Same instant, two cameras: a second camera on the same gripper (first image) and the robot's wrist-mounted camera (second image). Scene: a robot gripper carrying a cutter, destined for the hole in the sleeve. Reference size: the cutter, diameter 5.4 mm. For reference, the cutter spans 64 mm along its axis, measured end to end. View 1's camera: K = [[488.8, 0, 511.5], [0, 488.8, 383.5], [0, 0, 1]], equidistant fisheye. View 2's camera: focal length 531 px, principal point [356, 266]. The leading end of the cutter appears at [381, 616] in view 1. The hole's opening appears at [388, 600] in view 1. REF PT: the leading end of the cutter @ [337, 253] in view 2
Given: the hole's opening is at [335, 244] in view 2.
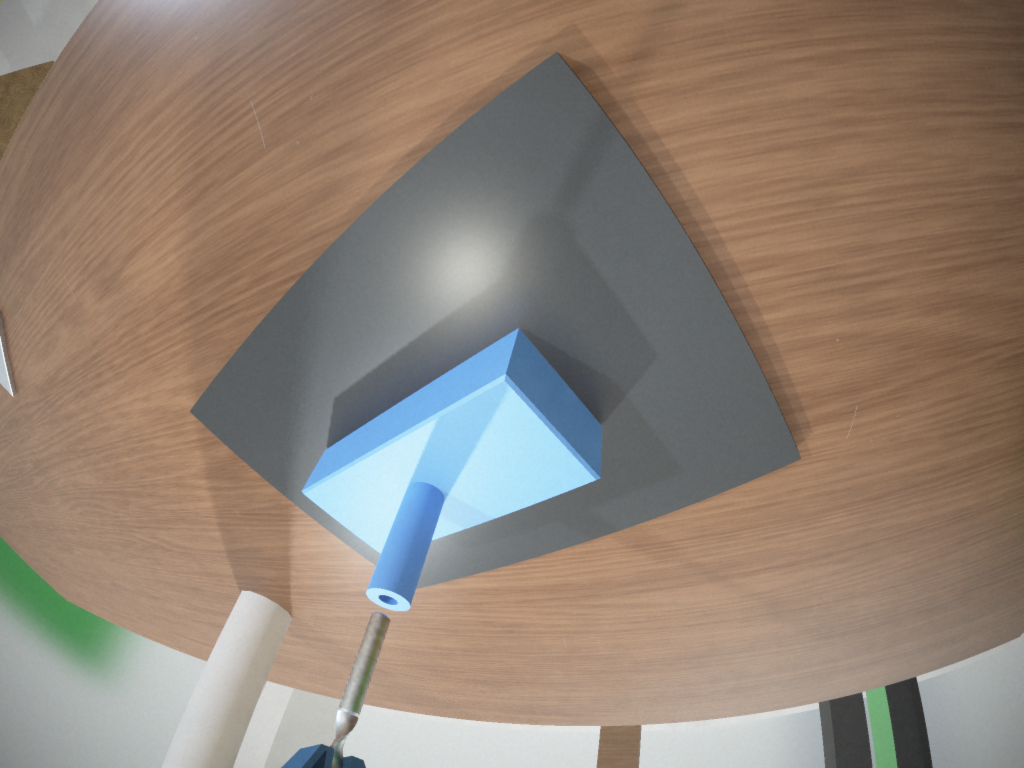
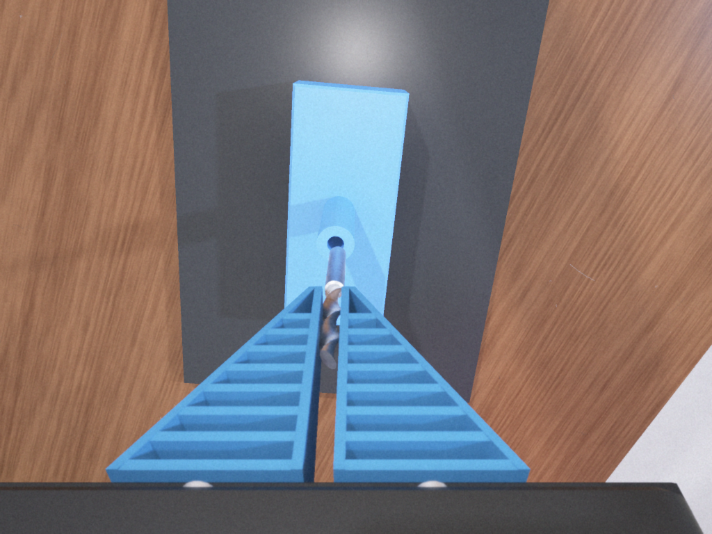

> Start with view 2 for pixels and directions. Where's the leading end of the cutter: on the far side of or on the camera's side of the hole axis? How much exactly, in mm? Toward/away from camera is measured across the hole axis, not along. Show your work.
View 2: leading end at [337, 253], hole at [335, 244]
View 1: leading end at [381, 616], hole at [388, 600]
Let g be the gap along the axis, d the offset away from view 2's camera, and s the offset to the right in view 2
s ≈ 1.0 mm
In view 2 it looks 3.0 mm out along the axis: 0.34 g + 0.94 d - 0.01 s = 3.0
In view 1 it looks 4.8 mm out along the axis: 0.92 g - 0.33 d - 0.21 s = 4.8
Solving: g = 5.8 mm, d = 1.1 mm
Answer: far side, 1.1 mm
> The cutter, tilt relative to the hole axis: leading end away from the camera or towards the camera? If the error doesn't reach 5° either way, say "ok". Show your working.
If it were straight, the cutter would be seen about 21° from end-on
It's seen about 21° from end-on
Its tail end leans 21 - 21 = 0°
Answer: ok
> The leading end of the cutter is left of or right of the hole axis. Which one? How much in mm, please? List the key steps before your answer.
Leading end at [337, 253], hole at [335, 244]
Gap along the axis ≈ 5.8 mm
Pushed straight in, it lands at [338, 247]
Its miss has a component of 3.0 px right
Scale that way ≈ 2.99 px/mm
Offset = 3.0 / 2.99 = 1.0 mm
Answer: right, 1.0 mm
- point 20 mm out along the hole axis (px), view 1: [365, 664]
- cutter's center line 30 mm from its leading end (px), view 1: [346, 718]
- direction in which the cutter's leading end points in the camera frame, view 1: [0.16, -0.60, 0.78]
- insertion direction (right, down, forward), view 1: [0.16, -0.60, 0.78]
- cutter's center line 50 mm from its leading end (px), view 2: [330, 328]
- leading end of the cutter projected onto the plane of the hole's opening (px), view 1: [387, 597]
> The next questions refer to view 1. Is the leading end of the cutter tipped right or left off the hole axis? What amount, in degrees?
0°
